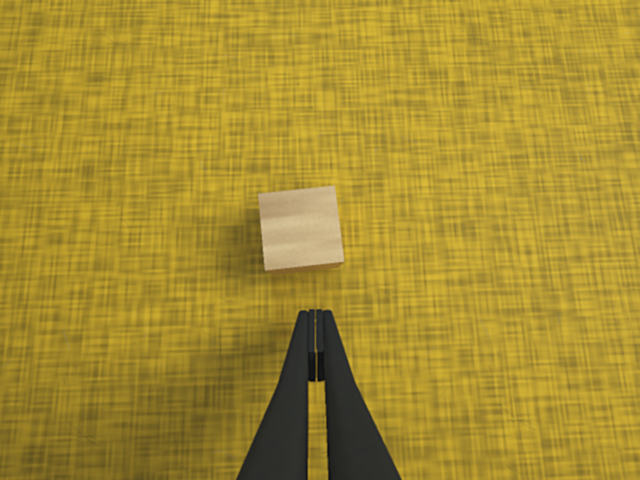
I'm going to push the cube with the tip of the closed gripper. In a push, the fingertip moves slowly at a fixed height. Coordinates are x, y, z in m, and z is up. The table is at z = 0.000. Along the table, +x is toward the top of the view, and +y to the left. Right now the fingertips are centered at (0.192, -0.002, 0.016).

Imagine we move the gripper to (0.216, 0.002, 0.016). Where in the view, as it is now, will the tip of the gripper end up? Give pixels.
(305, 260)

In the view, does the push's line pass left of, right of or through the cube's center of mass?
Through it

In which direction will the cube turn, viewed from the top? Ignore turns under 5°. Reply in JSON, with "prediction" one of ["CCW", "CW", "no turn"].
{"prediction": "no turn"}

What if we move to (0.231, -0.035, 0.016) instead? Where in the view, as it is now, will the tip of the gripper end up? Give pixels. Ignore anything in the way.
(398, 221)
